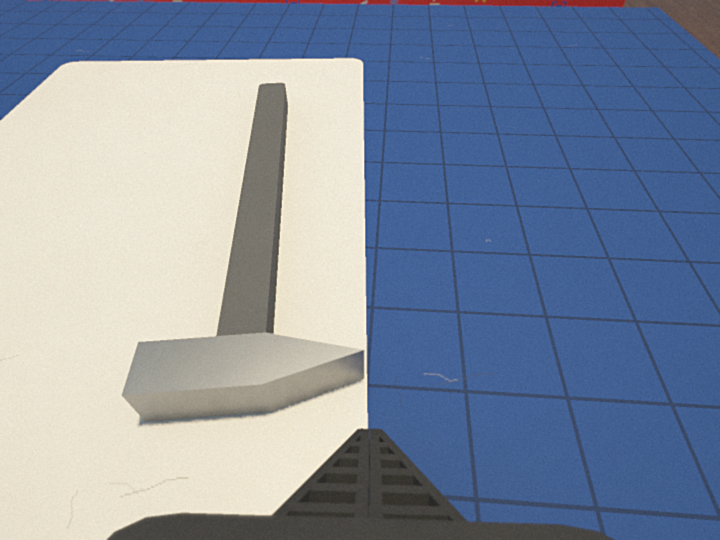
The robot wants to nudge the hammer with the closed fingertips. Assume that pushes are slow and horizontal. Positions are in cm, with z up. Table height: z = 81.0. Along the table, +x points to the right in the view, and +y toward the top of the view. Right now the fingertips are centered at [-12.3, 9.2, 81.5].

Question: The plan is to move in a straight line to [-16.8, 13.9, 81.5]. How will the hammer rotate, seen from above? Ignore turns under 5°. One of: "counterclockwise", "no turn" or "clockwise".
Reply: counterclockwise

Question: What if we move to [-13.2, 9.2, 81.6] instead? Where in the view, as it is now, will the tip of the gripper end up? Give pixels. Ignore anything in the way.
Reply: [345, 439]

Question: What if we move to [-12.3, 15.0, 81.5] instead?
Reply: [367, 318]

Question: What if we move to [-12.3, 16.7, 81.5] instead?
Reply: [367, 290]
